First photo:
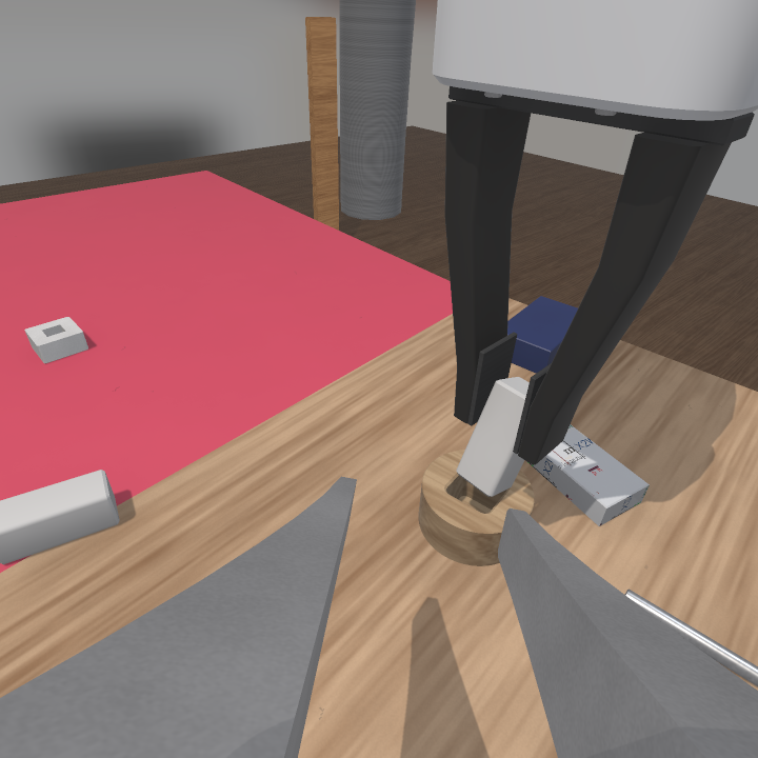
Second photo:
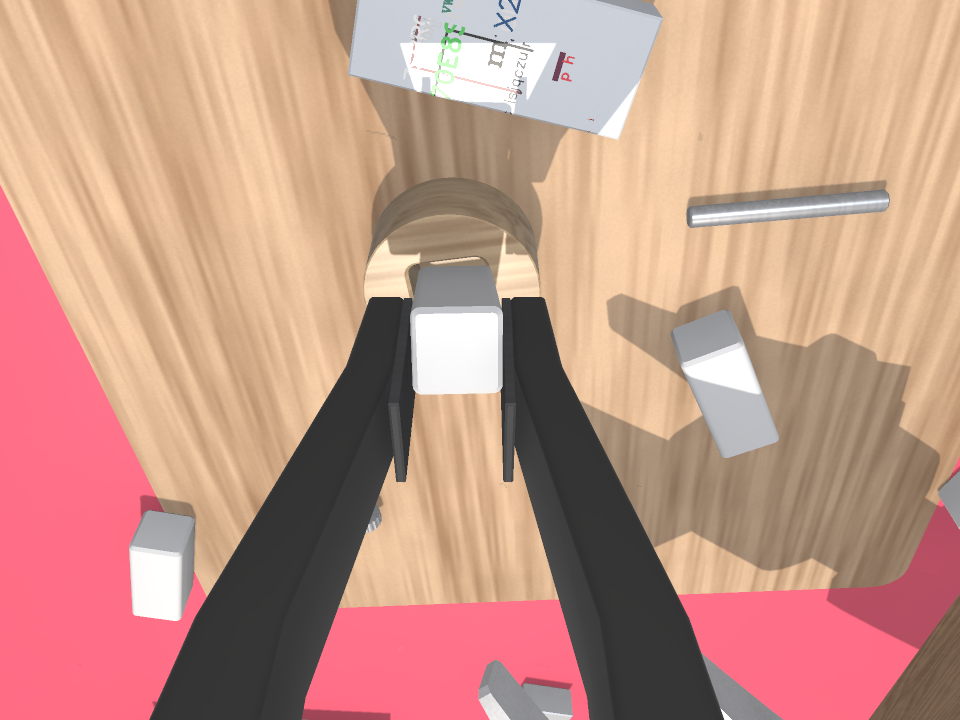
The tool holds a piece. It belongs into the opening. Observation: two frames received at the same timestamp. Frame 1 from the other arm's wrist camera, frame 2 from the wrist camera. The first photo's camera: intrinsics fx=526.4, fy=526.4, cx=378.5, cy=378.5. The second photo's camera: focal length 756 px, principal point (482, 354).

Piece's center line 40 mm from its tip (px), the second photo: (457, 342)

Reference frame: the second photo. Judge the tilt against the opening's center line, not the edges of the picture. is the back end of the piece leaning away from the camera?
no
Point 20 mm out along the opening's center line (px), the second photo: (449, 337)
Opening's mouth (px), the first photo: (477, 487)
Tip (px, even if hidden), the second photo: (455, 301)
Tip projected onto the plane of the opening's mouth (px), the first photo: (481, 487)

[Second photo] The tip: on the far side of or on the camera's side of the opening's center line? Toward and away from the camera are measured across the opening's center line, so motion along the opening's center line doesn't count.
Camera's side

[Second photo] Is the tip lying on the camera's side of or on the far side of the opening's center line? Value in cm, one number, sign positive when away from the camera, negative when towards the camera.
-0.1
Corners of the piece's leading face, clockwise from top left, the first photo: (456, 473), (477, 465), (508, 487), (488, 497)
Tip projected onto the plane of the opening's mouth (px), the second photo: (456, 291)
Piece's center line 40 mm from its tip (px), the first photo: (519, 403)
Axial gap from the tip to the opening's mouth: 0.5 cm

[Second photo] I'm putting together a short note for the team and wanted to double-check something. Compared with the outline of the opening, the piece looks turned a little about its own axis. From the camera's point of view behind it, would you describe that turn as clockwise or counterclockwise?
Clockwise

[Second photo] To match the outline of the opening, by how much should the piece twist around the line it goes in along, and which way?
Anticlockwise, 8°.

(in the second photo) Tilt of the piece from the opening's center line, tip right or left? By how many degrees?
Left, 1°

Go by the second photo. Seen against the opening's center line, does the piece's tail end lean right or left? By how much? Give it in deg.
Right, 1°
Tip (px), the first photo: (482, 480)
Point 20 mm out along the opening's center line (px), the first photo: (483, 455)
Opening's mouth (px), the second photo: (451, 295)

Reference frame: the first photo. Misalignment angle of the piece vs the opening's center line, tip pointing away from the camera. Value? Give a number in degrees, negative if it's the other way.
-17

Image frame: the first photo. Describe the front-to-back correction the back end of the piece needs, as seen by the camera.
Leaning toward the camera

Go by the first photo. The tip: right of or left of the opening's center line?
Right

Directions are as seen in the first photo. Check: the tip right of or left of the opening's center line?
Right
